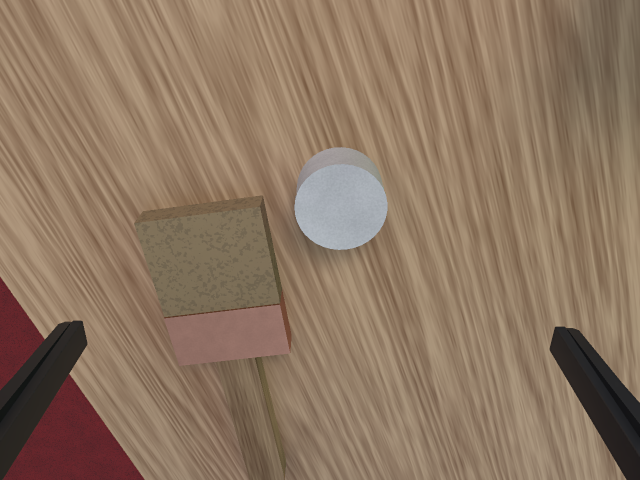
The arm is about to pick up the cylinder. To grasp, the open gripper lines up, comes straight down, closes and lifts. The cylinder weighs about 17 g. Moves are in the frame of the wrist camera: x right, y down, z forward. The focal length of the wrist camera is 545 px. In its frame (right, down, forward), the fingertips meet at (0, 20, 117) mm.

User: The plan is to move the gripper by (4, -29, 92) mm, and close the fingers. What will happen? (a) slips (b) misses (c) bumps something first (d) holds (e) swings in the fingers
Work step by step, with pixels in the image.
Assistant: Open fingertips: (199, 215) and (460, 219)
Their height above the table: 16 mm
Way in: clear.
The fingers overlap it by 5 mm from their tips.
Width at the pads: 33 mm
Once gripped, the pads press on it about 10° from head-on.
Weight: about 17 g
Center of mass: (340, 198), 6 mm horizontally from the middle of where it's gripped
The pads can hold that.
Answer: d

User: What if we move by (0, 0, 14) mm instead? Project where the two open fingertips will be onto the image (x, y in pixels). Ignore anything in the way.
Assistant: (110, 321) and (526, 326)

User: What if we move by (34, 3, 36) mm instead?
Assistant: (260, 320) and (617, 324)
